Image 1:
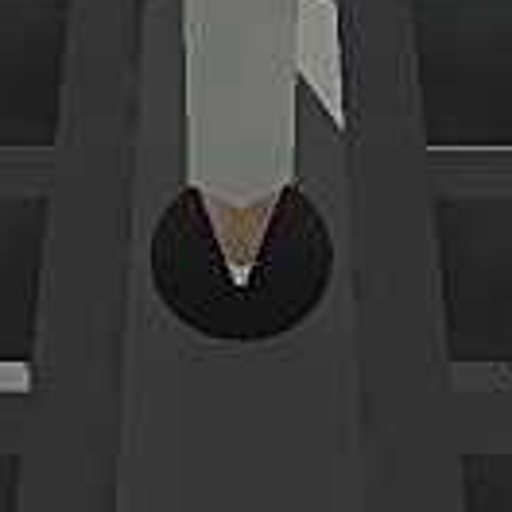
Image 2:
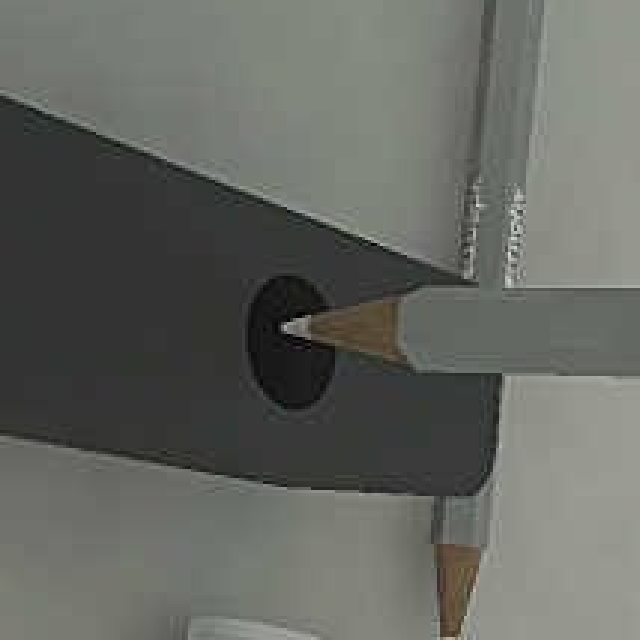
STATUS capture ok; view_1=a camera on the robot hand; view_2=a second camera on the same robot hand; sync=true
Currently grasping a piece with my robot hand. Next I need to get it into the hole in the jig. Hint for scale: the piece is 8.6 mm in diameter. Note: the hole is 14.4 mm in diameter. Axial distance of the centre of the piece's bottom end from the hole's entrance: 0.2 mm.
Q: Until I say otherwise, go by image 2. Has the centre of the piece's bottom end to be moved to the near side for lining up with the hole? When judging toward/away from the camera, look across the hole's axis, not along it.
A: No

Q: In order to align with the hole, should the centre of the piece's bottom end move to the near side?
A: No

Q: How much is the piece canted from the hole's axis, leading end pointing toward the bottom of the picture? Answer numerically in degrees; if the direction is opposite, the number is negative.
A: 0
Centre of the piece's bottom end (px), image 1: (239, 280)
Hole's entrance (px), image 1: (241, 254)
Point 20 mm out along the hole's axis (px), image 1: (241, 114)
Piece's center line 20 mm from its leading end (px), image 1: (240, 141)
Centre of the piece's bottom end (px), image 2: (283, 327)
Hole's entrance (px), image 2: (293, 342)
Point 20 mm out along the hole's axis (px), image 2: (444, 345)
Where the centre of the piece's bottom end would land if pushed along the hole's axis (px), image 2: (282, 327)
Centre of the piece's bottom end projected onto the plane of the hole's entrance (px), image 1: (239, 281)
